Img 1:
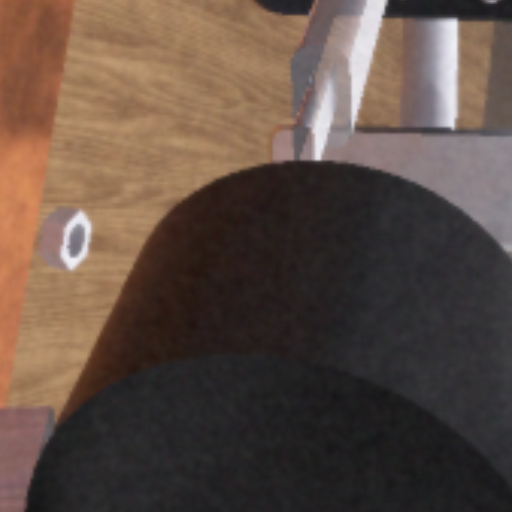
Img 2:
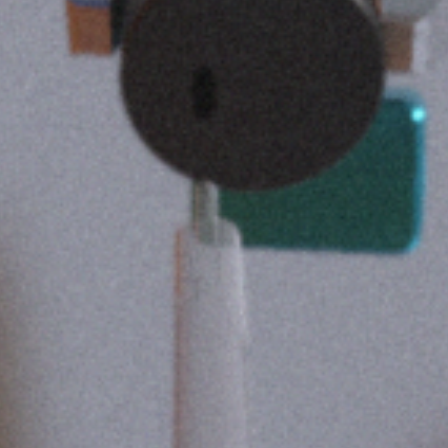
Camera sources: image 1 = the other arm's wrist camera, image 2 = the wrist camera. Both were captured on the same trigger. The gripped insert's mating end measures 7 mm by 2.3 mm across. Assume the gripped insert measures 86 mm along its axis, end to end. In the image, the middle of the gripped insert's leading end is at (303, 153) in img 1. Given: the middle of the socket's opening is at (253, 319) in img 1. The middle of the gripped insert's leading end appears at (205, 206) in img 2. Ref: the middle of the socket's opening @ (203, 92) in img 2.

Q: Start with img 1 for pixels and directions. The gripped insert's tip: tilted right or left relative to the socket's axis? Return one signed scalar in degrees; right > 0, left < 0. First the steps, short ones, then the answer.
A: Tip at (303, 153)
30 mm back along its center line: (341, 34)
If it were straight, that would be at (341, 34)
The difference has a component of 0.1 px right
At about 8.01 px/mm, that's 0.1 / 8.01 = 0.0 mm
Its back end leans asin(0.0 / 30) = 0° that way
So: 0
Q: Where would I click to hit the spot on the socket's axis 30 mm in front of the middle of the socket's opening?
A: (309, 144)
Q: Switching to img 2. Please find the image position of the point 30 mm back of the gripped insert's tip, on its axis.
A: (211, 376)
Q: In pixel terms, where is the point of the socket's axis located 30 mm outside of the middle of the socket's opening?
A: (208, 215)
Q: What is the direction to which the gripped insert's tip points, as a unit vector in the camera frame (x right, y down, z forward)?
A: [0.02, -0.48, 0.88]
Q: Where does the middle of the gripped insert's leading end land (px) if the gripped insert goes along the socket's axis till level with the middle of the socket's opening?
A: (202, 93)
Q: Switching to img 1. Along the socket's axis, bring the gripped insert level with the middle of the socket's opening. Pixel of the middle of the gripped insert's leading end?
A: (251, 317)
